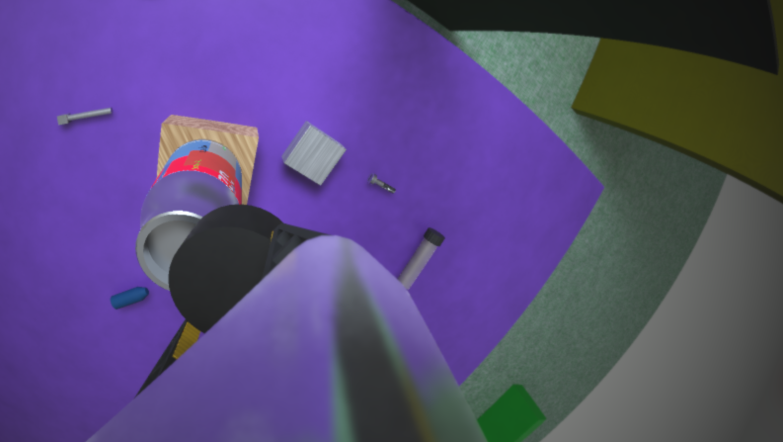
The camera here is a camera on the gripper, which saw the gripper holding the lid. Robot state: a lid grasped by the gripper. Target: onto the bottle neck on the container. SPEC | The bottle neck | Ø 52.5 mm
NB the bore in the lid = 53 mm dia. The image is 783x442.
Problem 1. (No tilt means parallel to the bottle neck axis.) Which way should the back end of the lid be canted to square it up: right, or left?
It should be canted right.
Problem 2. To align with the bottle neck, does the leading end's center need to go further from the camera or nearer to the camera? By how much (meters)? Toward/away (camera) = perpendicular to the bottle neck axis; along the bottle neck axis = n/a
Further, 0.010 m
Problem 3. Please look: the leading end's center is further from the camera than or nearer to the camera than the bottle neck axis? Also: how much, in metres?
Nearer, 0.010 m
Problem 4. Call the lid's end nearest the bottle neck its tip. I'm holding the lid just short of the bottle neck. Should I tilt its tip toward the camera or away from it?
Toward the camera.
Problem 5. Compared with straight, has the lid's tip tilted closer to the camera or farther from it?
Farther from the camera.
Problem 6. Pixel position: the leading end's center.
[242, 258]
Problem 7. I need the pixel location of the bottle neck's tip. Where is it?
[181, 256]
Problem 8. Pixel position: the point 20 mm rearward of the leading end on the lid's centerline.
[236, 277]
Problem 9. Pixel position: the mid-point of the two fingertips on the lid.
[235, 280]
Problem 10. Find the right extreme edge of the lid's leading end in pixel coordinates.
[298, 269]
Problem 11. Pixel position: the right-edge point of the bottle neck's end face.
[228, 262]
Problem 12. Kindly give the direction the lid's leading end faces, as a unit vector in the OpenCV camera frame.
[-0.04, -0.27, 0.96]
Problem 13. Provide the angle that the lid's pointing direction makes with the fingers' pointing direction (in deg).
0°
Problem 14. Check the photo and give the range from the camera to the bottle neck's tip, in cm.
19.8 cm
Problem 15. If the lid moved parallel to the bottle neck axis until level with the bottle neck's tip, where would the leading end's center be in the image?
[242, 248]
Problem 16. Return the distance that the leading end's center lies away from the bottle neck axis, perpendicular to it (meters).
0.033 m
